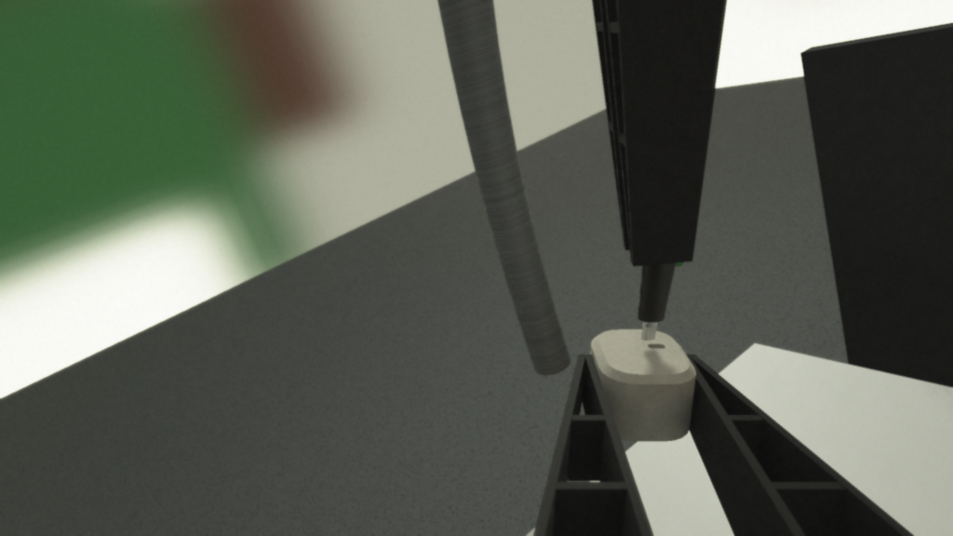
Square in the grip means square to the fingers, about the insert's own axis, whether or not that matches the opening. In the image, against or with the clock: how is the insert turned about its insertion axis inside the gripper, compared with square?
against the clock
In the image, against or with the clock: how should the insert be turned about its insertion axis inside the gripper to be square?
with the clock
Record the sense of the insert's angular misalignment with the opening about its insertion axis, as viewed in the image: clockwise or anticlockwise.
anticlockwise
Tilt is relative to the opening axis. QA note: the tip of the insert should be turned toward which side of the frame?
Right
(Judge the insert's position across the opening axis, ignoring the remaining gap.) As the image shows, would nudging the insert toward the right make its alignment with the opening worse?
No
